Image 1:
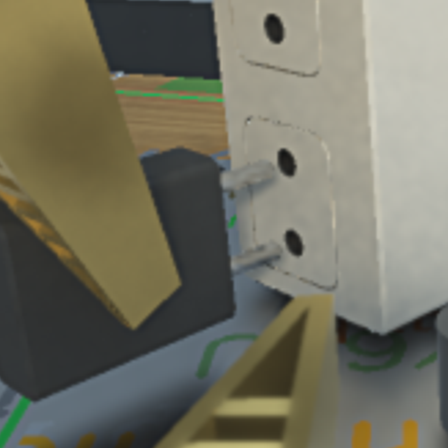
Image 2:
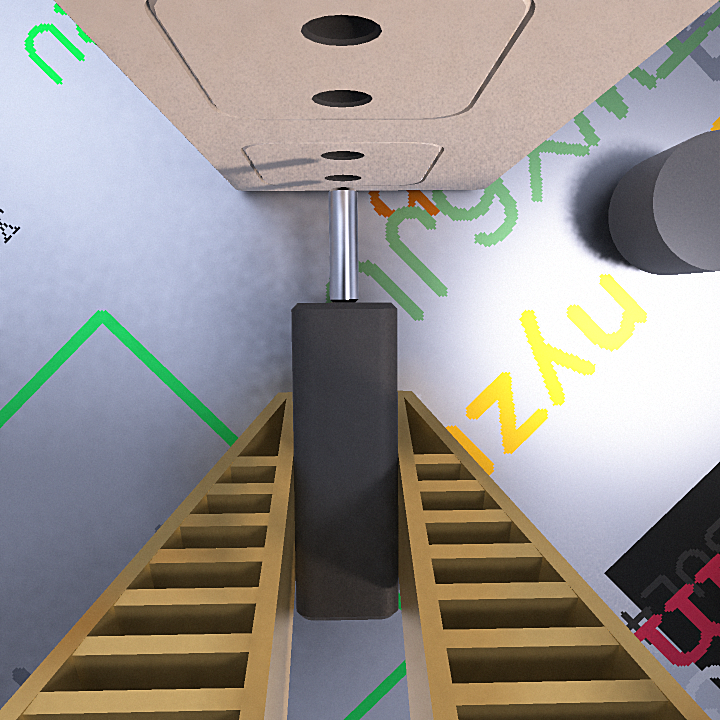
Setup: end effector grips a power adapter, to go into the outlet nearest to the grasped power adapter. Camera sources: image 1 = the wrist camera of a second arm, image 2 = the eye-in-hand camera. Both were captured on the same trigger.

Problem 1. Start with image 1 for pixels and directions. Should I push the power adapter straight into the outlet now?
Yes. It's lined up and straight, so guide it straight in.
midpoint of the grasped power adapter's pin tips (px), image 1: [272, 209]
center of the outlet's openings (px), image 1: [290, 203]
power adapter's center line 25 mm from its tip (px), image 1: [176, 244]
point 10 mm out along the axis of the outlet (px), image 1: [254, 216]
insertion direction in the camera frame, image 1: [0.68, -0.30, 0.67]
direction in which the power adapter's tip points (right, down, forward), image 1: [0.68, -0.30, 0.67]
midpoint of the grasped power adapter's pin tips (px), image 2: [343, 198]
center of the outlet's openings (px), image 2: [342, 167]
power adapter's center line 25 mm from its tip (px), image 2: [344, 350]
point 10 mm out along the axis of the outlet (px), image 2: [343, 229]
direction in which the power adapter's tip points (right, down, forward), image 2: [-0.01, -1.00, -0.08]
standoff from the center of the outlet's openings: 5 mm
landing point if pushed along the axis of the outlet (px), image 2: [342, 167]
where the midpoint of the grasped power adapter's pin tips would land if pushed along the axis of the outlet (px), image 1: [290, 202]
